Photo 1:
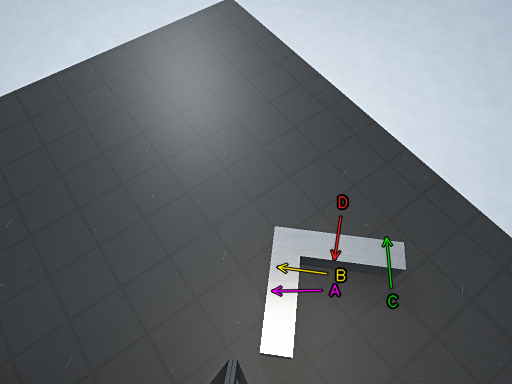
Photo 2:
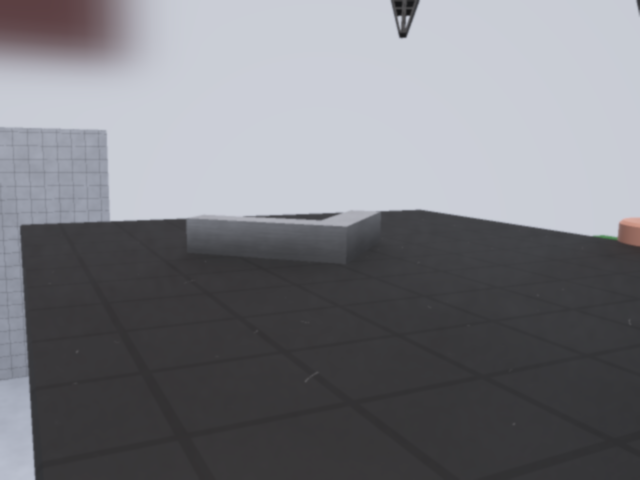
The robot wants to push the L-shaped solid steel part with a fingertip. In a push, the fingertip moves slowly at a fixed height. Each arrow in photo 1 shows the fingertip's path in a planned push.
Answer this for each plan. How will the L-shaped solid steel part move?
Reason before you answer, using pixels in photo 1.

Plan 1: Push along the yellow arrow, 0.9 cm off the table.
Center of mass: [313, 272]
Path: [326, 273] to [278, 267]
Looking along the push, its line passes 0.2 cm right of the center of mass.
That leaves almost no lever to turn it.
Answer: It slides along with almost no turn.
